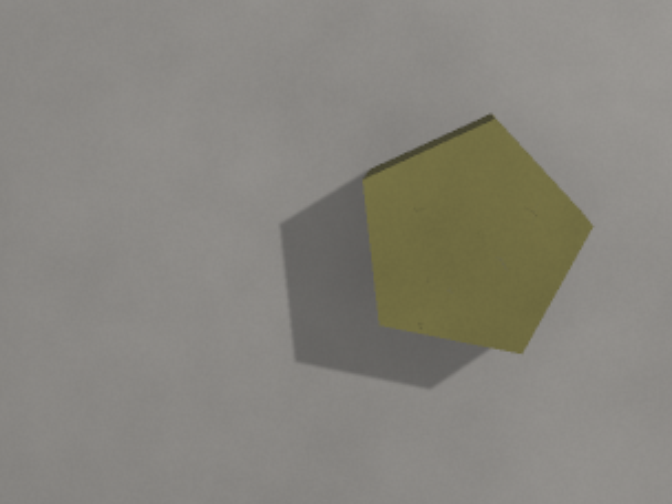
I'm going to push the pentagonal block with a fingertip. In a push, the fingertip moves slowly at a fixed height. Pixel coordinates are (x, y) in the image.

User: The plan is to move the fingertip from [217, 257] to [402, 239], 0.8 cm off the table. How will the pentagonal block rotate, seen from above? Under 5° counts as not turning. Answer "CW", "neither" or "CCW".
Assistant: neither

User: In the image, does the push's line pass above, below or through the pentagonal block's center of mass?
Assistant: Through it

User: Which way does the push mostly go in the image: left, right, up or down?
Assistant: right
